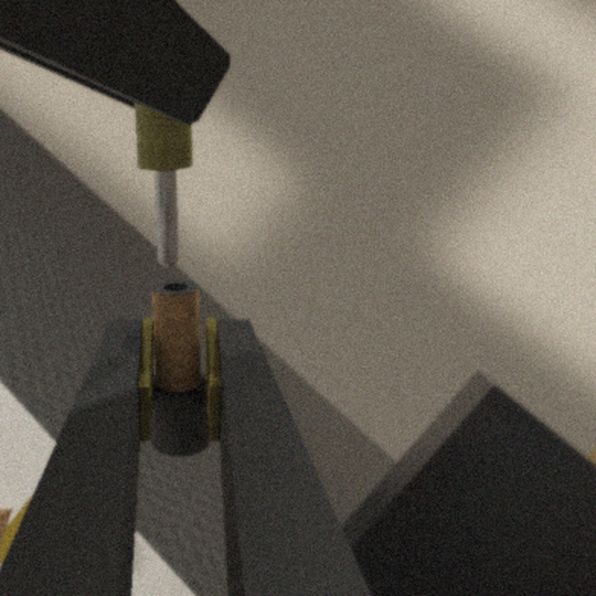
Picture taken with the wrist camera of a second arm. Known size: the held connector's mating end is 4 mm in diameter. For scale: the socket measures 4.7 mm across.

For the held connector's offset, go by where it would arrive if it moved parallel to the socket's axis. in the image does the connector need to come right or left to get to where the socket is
right
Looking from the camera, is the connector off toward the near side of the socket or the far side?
Near side
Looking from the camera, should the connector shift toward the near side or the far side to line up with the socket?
Far side
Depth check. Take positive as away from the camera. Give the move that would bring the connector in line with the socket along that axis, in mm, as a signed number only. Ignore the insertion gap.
+1.7
